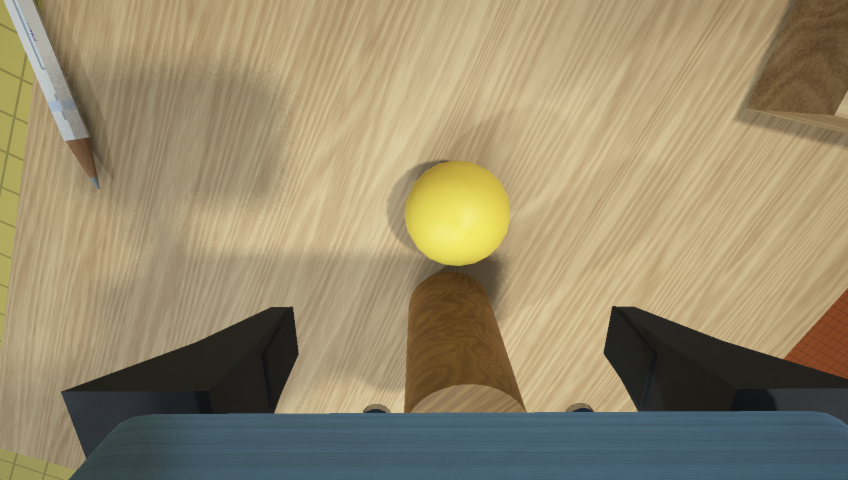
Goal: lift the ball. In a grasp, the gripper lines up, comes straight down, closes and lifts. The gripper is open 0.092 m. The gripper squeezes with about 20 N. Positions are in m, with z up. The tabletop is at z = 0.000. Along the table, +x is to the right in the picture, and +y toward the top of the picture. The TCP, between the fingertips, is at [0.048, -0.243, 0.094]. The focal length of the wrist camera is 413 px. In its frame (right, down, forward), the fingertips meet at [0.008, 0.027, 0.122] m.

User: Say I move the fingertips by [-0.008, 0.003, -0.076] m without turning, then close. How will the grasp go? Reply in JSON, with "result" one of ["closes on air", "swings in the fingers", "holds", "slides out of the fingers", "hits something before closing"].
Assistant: {"result": "holds"}

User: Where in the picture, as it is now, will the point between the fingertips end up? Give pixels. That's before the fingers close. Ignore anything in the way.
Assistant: [422, 233]

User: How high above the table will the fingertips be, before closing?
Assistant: 0.018 m

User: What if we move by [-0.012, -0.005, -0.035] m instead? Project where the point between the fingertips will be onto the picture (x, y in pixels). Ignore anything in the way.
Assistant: [414, 289]

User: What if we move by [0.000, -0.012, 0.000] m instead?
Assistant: [451, 365]

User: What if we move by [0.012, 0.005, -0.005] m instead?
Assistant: [490, 306]

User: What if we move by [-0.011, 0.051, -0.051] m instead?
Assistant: [414, 134]

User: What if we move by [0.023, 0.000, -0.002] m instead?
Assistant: [527, 326]

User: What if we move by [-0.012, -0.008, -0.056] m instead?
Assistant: [413, 274]

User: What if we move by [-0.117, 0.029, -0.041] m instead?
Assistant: [120, 201]
